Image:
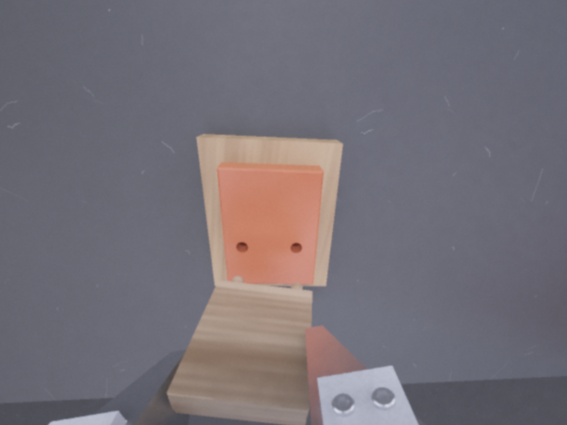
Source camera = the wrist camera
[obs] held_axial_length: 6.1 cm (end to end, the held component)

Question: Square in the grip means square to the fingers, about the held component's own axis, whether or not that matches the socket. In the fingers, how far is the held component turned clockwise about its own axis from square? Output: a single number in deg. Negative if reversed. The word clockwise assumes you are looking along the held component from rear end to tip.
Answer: 16

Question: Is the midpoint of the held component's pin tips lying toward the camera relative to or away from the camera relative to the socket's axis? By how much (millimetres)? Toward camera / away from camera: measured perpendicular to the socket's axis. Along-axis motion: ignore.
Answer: away, 9.5 mm

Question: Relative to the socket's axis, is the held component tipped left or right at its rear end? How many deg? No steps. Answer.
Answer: left, 7°

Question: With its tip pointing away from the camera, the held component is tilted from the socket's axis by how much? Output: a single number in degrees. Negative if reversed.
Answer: -6
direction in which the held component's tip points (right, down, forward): [0.06, -0.60, 0.80]

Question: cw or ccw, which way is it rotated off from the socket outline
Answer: cw
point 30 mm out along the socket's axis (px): (268, 279)
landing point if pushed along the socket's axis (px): (268, 264)
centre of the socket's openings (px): (269, 247)
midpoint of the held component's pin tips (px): (267, 282)
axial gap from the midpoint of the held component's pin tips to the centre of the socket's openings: 18.0 mm
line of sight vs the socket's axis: 26°
